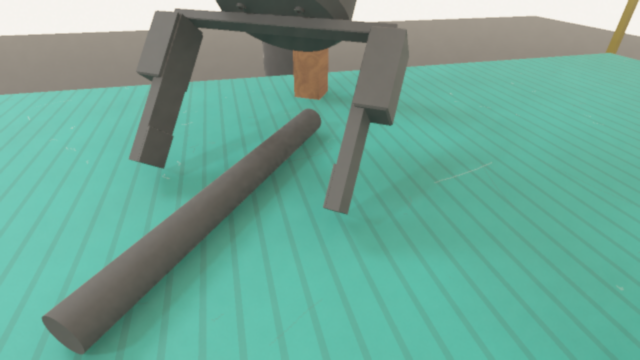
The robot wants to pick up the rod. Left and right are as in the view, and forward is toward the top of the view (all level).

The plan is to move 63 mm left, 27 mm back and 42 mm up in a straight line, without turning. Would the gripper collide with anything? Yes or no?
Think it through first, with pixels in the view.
Path of the gripper's tip: [232, 185] to [45, 133]
Height above the table: 11 mm to 52 mm
Nothing is in the way.
Answer: No
